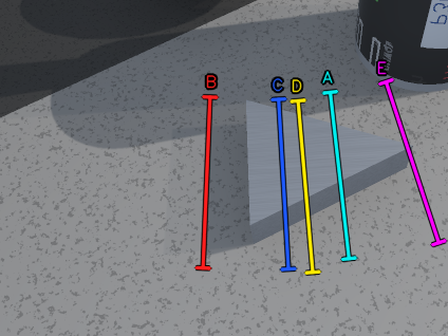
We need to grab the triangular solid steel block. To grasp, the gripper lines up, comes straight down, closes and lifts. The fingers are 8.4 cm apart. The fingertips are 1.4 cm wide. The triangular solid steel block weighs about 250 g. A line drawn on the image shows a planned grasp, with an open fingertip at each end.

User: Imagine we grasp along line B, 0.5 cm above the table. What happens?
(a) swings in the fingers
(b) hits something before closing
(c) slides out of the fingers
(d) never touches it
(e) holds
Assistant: d
